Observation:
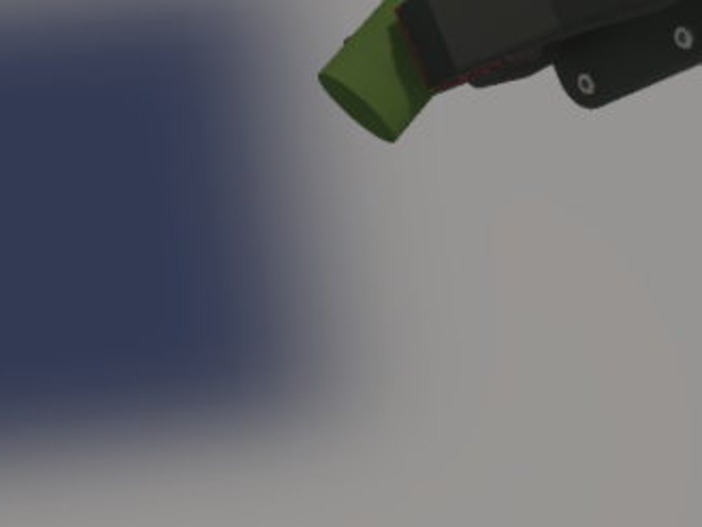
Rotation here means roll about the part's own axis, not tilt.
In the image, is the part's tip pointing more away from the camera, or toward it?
Toward

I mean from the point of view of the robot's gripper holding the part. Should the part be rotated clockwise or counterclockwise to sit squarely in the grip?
Counterclockwise
